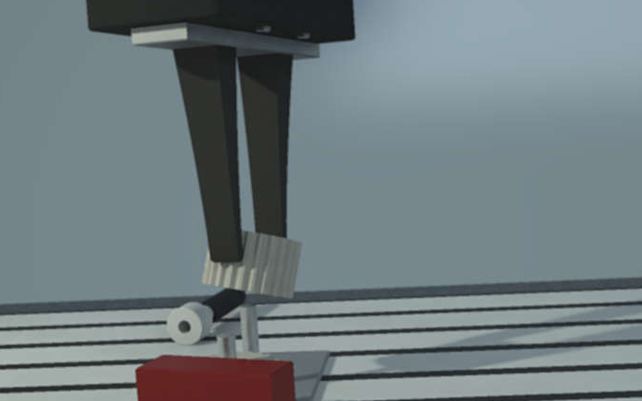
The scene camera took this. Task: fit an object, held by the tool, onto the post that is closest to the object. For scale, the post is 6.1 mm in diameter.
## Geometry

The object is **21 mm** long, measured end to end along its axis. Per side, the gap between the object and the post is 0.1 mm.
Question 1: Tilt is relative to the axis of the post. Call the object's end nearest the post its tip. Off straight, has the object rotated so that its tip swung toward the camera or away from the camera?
Toward the camera
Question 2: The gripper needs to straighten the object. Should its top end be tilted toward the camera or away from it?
toward
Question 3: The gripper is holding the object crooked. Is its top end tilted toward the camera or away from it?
away
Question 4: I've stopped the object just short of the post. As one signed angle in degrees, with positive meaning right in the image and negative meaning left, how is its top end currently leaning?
14°
